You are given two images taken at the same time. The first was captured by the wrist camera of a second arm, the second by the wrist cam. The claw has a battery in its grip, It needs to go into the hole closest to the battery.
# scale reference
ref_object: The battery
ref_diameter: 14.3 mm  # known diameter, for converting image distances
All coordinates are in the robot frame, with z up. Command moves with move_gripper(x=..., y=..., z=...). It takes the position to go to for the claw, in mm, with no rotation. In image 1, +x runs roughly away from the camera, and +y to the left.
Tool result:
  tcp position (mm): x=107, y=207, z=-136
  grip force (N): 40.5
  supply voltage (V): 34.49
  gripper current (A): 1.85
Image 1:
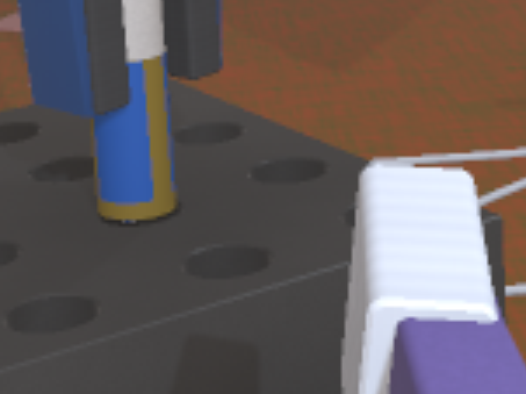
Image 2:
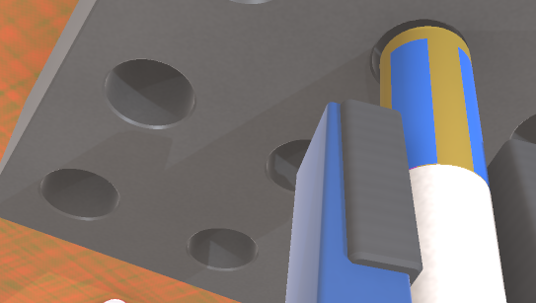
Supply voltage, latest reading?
34.49 V
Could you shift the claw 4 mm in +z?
move_gripper(x=107, y=207, z=-132)
